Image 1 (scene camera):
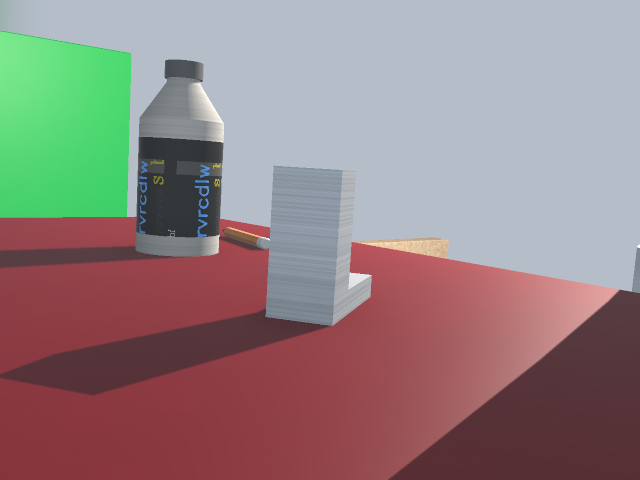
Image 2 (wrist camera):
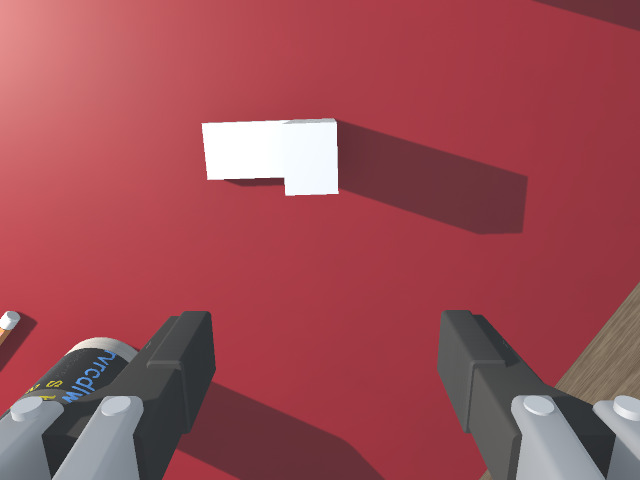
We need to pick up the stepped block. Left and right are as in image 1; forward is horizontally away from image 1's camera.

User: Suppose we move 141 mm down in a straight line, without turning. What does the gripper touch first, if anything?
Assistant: Nothing
